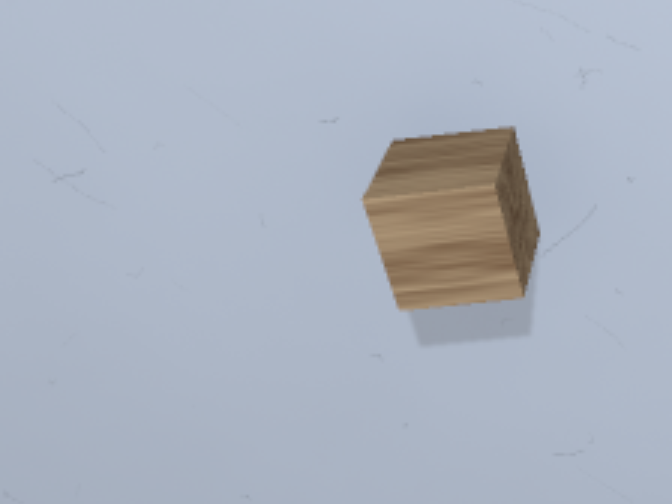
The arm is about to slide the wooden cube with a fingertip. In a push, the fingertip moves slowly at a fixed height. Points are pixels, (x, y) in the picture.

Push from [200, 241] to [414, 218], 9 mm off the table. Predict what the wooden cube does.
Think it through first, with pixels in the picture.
In the picture, it goes mostly right.
The center of mass is at [457, 217]. Projected to the push's height, it's at [459, 211].
The push's line passes through the center of mass.
Pushing right, through the center of mass, slides it with almost no turn.
Answer: It slides along with almost no turn.
